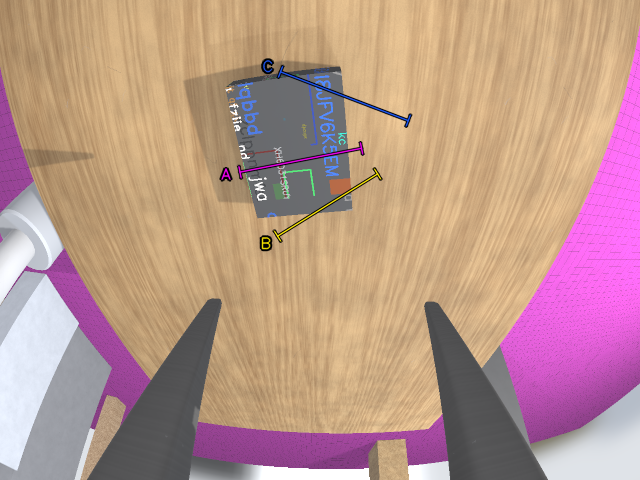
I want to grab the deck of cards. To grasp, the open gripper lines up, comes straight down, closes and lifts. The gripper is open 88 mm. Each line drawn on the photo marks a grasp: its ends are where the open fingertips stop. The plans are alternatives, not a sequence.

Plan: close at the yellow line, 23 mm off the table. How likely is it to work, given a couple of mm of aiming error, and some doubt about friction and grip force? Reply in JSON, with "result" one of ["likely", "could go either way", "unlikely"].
{"result": "unlikely"}

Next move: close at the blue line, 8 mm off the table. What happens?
A finger hits the deck of cards on the way in.

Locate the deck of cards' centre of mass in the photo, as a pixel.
[294, 146]
